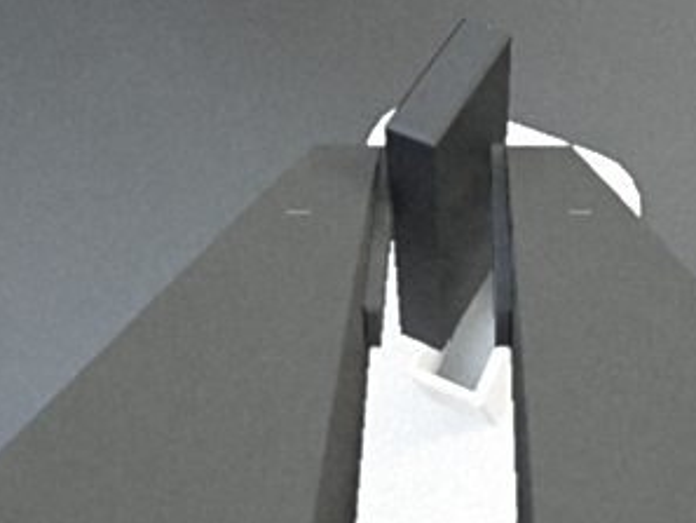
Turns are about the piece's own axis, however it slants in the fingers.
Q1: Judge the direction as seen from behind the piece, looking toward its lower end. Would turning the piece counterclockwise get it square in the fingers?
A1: Yes

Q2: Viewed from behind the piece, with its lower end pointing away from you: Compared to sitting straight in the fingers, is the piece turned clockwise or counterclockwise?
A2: Clockwise

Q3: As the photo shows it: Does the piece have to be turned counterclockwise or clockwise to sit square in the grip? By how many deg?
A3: 27° counterclockwise

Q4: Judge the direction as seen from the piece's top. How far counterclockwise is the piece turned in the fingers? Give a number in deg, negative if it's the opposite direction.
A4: -27
